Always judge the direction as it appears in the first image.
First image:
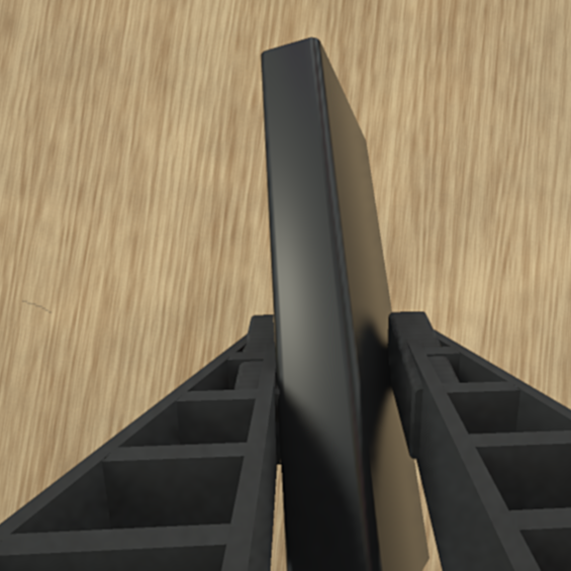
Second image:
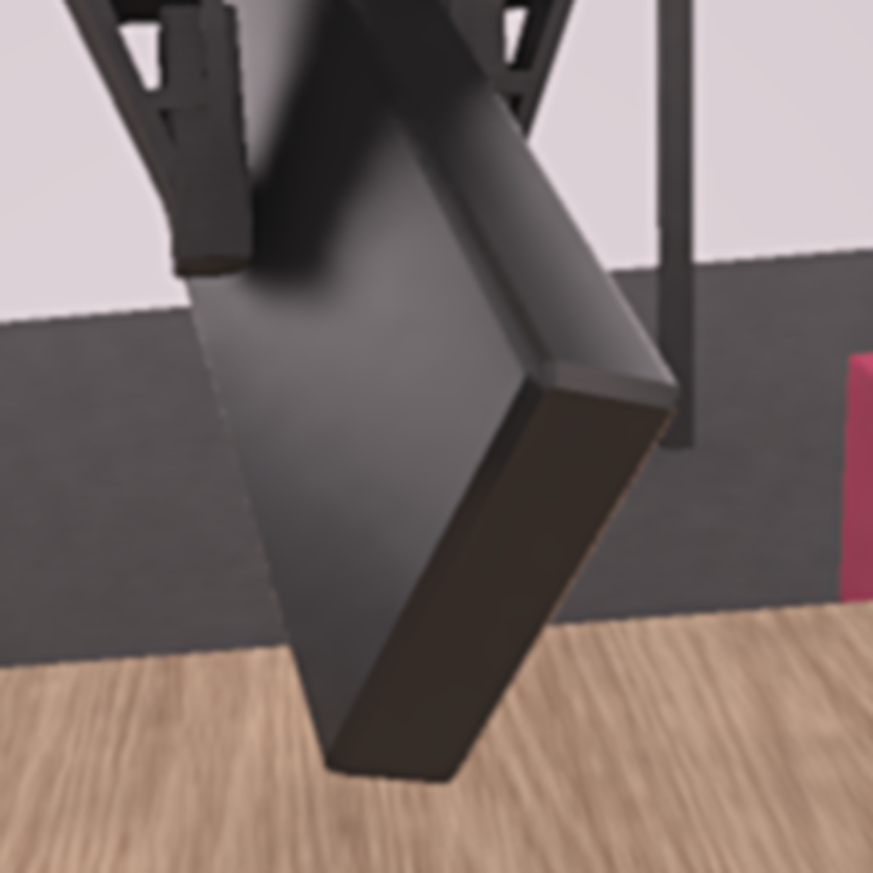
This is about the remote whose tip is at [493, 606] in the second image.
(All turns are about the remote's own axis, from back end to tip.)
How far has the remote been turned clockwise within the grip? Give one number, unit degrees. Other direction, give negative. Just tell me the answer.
-19

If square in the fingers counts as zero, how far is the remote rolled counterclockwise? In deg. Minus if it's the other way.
19
